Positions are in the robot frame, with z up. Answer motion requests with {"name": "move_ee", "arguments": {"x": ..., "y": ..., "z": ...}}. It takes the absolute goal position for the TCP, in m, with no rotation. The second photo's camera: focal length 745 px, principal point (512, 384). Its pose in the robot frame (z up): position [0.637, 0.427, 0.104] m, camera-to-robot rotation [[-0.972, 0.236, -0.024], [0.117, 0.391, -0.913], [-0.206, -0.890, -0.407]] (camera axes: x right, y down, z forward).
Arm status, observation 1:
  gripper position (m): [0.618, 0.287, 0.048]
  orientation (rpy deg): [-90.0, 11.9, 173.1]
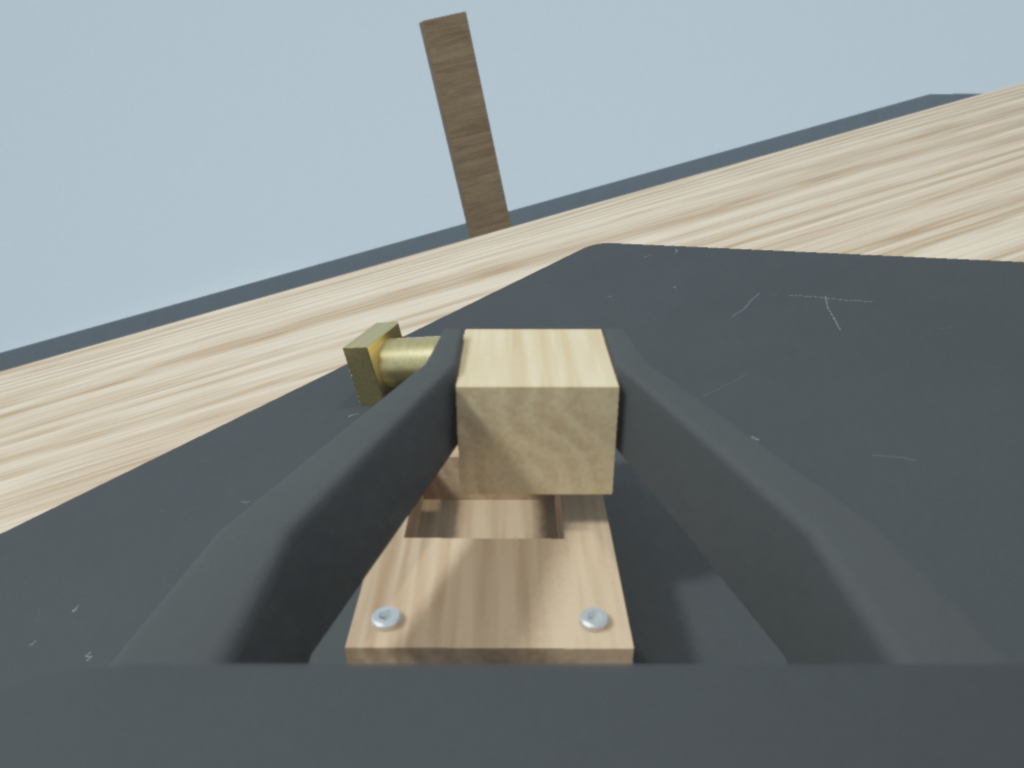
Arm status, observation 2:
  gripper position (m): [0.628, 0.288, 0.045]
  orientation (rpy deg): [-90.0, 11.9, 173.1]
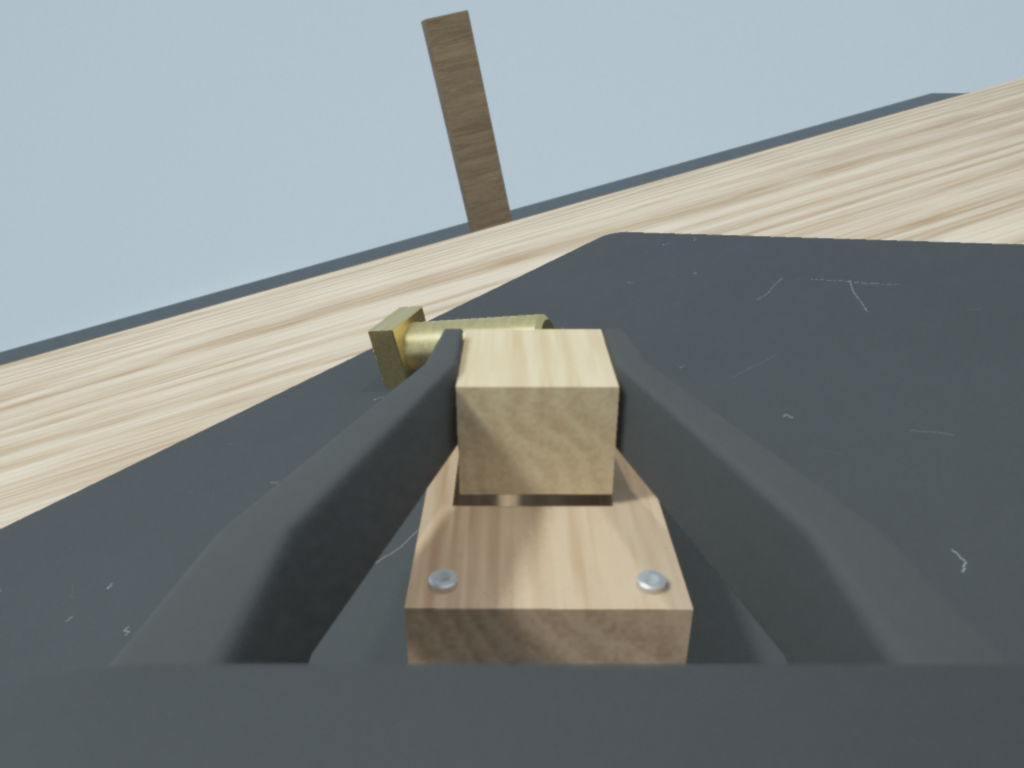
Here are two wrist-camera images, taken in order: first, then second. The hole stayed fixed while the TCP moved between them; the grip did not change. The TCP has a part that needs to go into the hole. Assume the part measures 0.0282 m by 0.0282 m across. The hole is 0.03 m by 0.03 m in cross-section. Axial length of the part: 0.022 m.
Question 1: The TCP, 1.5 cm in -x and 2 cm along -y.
{"name": "move_ee", "arguments": {"x": 0.613, "y": 0.268, "z": 0.045}}
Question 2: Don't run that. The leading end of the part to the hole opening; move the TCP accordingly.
{"name": "move_ee", "arguments": {"x": 0.629, "y": 0.287, "z": 0.043}}
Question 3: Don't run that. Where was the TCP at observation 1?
[0.618, 0.287, 0.048]
